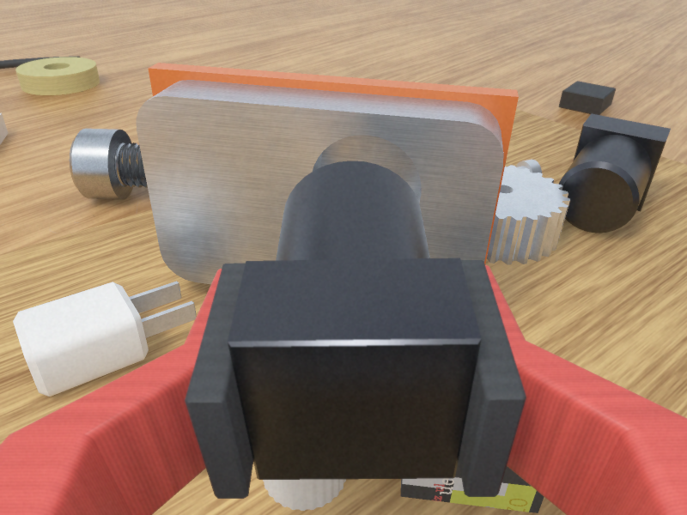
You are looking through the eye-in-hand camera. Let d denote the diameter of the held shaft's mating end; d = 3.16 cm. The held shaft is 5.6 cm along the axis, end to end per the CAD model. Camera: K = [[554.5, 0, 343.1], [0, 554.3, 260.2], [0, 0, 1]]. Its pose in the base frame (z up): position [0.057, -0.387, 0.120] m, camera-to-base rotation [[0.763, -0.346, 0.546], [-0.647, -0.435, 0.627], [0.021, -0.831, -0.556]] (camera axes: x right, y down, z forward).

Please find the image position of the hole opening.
(365,188)
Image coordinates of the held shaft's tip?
(352,217)
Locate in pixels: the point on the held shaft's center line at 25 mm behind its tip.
(353,288)
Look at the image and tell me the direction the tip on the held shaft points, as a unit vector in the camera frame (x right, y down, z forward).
[0.00, -0.62, 0.79]
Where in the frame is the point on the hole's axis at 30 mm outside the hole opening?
(345,243)
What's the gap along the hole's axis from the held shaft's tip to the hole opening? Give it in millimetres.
30.4 mm
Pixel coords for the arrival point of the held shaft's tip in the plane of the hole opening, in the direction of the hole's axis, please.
(371,165)
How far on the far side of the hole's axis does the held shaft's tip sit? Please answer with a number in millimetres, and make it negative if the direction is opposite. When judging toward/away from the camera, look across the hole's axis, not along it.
-7.6
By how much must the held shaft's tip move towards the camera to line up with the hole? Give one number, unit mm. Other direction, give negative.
-7.6
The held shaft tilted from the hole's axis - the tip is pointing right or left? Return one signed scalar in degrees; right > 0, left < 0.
-12
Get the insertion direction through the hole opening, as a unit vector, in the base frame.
[0.78, 0.62, 0.00]
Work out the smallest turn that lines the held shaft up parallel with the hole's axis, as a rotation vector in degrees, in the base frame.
[-3, 3, -11]
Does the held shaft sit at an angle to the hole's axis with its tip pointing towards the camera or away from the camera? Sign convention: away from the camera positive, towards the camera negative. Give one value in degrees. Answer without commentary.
-1
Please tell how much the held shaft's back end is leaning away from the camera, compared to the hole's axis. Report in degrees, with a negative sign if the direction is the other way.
1
